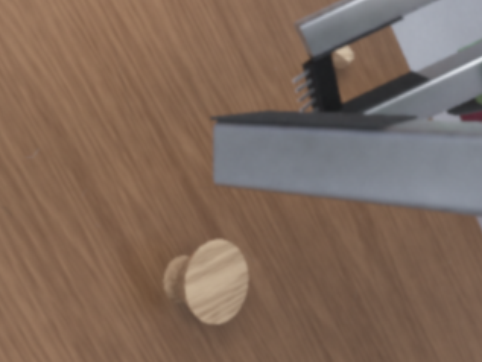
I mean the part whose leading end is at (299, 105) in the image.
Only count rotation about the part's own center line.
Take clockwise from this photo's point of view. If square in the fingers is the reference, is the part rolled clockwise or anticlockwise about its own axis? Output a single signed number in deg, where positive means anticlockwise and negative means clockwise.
-14
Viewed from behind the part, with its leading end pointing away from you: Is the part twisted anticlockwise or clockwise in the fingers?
Anticlockwise
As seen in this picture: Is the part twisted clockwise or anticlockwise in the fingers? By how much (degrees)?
Clockwise, 14°
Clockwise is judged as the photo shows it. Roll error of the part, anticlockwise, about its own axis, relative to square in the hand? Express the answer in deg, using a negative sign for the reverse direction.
-14
